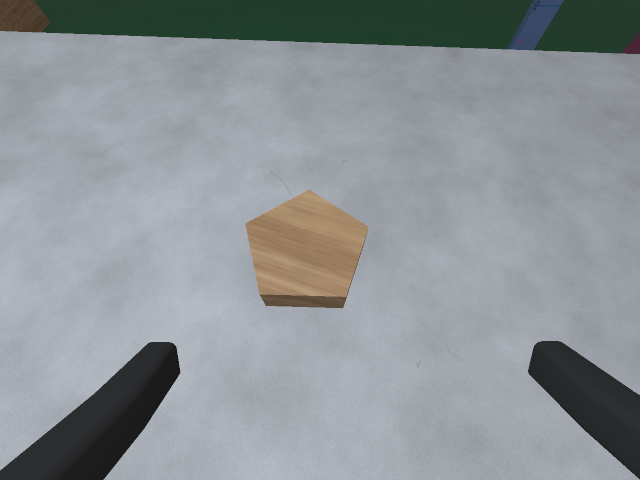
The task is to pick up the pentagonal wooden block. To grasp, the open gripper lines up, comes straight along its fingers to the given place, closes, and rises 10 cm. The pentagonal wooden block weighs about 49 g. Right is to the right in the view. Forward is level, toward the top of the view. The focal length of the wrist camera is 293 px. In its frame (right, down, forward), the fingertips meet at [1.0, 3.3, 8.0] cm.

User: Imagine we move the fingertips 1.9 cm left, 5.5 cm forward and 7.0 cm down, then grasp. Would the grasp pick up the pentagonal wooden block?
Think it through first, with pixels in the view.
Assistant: Open fingertips: [219, 271] and [387, 270]
Their height above the table: 1.8 cm
Way in: clear.
The fingers overlap it by 1.2 cm from their tips.
Width at the pads: 5.7 cm
Once gripped, the pads press on it about 20° from head-on.
Weight: about 49 g
Center of mass: [306, 251]
The pads can hold that.
Answer: Yes.

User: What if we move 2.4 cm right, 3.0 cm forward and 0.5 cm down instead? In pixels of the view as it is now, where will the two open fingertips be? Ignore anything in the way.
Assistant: [275, 267] and [560, 266]

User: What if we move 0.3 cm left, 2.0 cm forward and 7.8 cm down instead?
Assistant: [242, 338] and [420, 338]

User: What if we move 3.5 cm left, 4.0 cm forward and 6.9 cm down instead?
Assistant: [183, 296] and [360, 296]
